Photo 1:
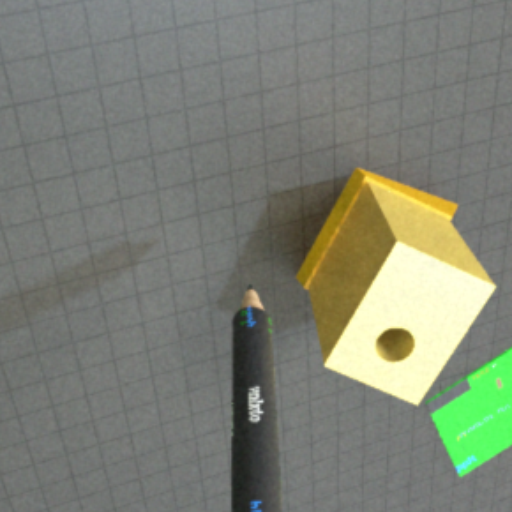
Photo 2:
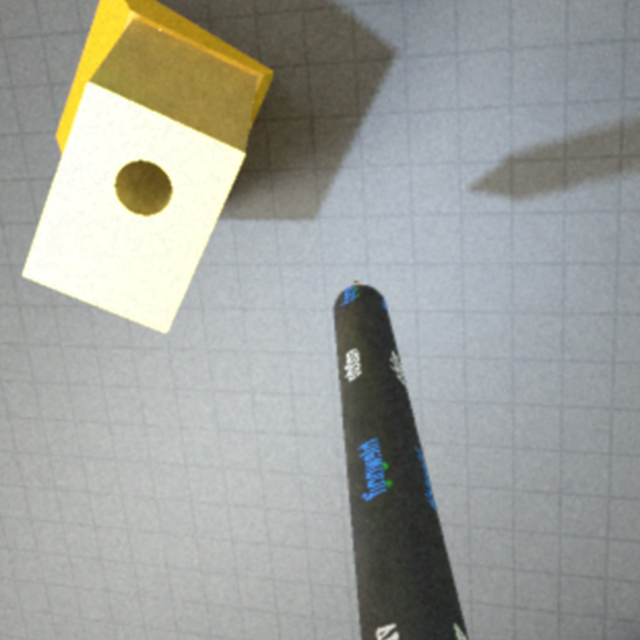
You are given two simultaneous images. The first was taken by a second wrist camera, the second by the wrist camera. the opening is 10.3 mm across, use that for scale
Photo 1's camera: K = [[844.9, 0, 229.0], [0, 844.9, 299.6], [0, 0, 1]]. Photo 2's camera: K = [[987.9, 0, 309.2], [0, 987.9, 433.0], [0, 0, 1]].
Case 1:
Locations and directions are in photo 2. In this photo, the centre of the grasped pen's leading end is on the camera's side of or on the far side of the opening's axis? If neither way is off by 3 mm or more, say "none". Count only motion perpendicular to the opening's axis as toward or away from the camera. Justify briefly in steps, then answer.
Photo 2: leading end at (355, 283), opening at (143, 188)
Photo 1: leading end at (250, 285), opening at (394, 344)
Let g be the gap along the axis, d the offset away from photo 2's camera, and s the offset to the right in photo 2
s ≈ 39.3 mm
In photo 2 it looks 0.3 mm out along the axis: 0.37 g + 0.89 d - 0.27 s = 0.3
In photo 1 it looks -25.4 mm out along the axis: 0.5 g - 0.74 d - 0.44 s = -25.4
Solving: g = 1.2 mm, d = 11.8 mm
Answer: Far side

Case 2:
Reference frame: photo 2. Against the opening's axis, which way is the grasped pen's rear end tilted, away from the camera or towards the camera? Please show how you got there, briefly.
If it were straight, the grasped pen would be seen about 25° from end-on
It's seen about 17° from end-on
Its rear end leans 25 - 17 = 8° towards the camera, so its leading end points away from the camera
Answer: Towards

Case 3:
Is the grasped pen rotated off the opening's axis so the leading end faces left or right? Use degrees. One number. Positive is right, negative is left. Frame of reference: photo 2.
+1
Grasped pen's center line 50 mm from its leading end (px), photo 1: (254, 422)
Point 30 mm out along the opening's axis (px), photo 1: (418, 407)
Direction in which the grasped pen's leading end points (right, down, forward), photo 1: [0.00, -0.55, 0.83]
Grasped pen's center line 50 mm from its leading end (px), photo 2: (373, 389)
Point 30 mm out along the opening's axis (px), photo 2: (115, 259)
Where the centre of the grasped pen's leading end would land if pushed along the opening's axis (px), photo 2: (355, 279)
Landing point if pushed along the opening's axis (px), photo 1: (250, 283)
